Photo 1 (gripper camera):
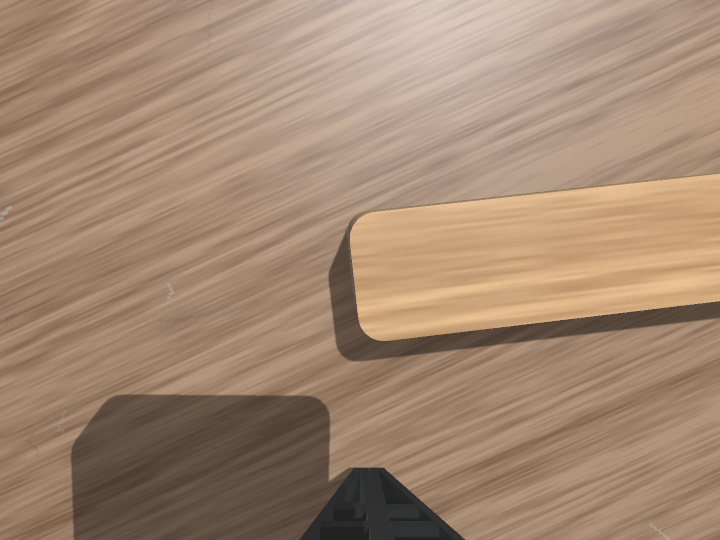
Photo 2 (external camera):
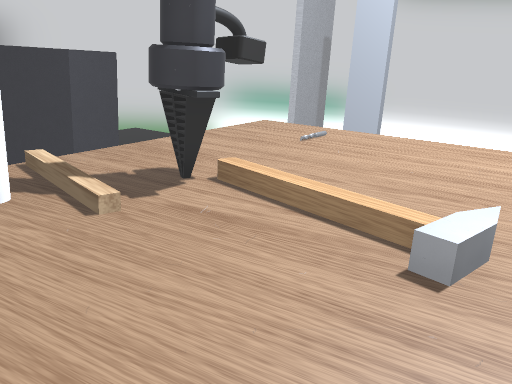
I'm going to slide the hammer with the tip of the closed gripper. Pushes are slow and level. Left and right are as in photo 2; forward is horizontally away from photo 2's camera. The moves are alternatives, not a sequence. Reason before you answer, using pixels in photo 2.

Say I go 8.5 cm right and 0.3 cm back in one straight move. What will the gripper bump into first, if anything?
Path of the gripper's tip: [185, 177] to [267, 182]
Height above the table: 0.6 cm to 0.6 cm
After 4.5 cm, a finger hits the hammer at [229, 163].
Answer: The hammer

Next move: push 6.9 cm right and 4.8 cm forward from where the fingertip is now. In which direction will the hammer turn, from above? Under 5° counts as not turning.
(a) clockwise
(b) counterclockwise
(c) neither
Center of mass: [437, 234]
Path: [185, 177] to [252, 170]
Looking along the push, its line passes 23.9 cm left of the center of mass.
Pushing on the left turns it clockwise.
Answer: a

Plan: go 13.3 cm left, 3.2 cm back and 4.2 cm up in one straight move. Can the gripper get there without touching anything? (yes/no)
Path of the gripper's tip: [185, 177] to [38, 134]
Height above the table: 0.6 cm to 4.8 cm
Nothing is in the way.
Answer: yes
